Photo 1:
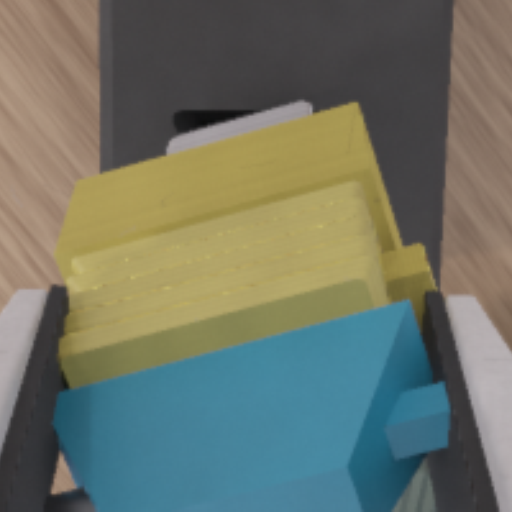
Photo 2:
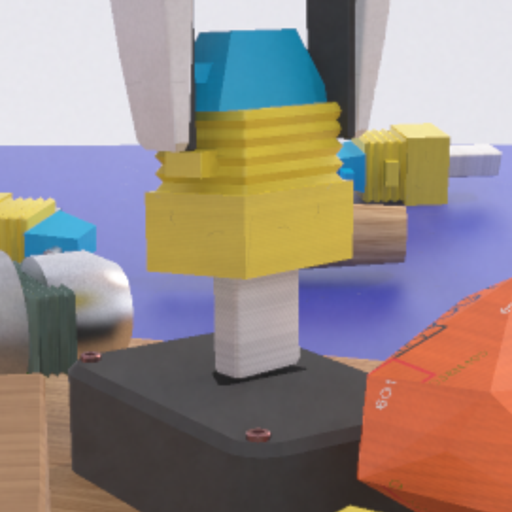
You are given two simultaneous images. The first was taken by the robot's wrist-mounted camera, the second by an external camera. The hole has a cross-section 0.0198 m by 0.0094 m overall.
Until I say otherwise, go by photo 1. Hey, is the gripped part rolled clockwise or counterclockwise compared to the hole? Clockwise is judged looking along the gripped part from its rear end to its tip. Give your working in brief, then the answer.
Across its tip, its midline runs from (183, 164) to (313, 128)
Matched to the hole, that would run from (180, 145) to (316, 147)
So it's rolled about 18° counterclockwise
Final answer: counterclockwise

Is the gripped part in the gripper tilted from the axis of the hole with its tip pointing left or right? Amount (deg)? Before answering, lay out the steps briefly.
Tip at (248, 146)
50 mm back along its center line: (243, 421)
If it were straight, that would be at (267, 378)
The difference has a component of 28.0 px left
At about 11.5 px/mm, that's 28.0 / 11.5 = 2.4 mm
Its rear end leans asin(2.4 / 50) = 3° that way, so its tip points right
Final answer: 3° right

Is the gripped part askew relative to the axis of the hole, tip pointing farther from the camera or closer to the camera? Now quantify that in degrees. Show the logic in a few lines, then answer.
Tip at (248, 146)
50 mm back along its center line: (243, 421)
If it were straight, that would be at (267, 378)
The difference has a component of 42.3 px farther from the camera
At about 10.36 px/mm, that's 42.3 / 10.36 = 4.1 mm
Its rear end leans asin(4.1 / 50) = 5° that way, so its tip points closer to the camera
Final answer: 5° closer
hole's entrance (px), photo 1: (247, 144)
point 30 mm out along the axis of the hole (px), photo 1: (256, 258)
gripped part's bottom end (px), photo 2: (251, 368)
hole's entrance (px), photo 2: (252, 372)
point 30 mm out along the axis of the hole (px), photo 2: (252, 215)
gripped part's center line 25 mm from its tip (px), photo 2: (250, 236)
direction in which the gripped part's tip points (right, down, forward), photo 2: [0.04, 0.96, 0.27]
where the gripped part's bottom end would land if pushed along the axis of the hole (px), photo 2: (251, 372)
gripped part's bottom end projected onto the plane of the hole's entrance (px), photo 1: (248, 144)

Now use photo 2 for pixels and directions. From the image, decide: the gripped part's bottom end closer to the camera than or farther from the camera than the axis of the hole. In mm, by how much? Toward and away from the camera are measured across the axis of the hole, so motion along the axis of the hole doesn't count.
0.1 mm closer
